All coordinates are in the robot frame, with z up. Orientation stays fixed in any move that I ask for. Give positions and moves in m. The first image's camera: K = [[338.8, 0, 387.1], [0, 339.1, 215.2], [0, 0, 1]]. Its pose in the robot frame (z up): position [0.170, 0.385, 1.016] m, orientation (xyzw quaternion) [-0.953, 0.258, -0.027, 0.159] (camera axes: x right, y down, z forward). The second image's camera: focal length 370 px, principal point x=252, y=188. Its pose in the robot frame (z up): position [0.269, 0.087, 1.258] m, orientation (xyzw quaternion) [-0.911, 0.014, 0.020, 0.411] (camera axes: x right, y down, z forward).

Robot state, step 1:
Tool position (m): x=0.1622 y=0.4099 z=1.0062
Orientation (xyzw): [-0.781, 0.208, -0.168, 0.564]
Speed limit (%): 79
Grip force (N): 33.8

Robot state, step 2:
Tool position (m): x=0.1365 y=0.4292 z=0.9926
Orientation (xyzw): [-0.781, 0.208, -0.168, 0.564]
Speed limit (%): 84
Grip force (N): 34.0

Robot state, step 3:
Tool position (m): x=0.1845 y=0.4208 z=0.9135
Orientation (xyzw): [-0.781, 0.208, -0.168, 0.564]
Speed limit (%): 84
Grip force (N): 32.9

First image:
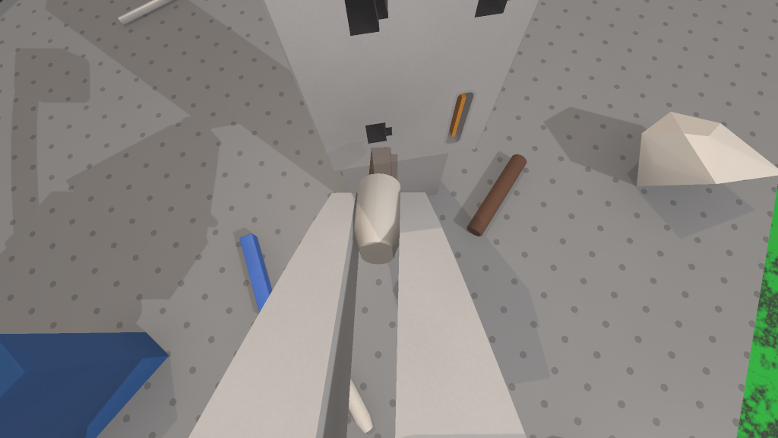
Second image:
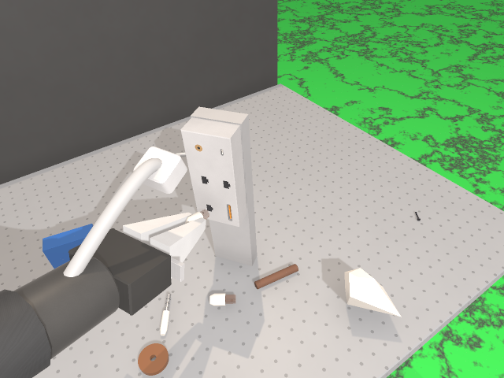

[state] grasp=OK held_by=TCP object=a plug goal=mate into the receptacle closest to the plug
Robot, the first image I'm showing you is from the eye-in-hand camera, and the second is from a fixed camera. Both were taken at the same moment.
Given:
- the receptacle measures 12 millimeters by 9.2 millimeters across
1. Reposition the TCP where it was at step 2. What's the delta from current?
x=-0.0480 y=0.0084 z=0.0791
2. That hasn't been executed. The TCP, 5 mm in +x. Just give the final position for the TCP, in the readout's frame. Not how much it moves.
x=0.1895 y=0.4208 z=0.9135
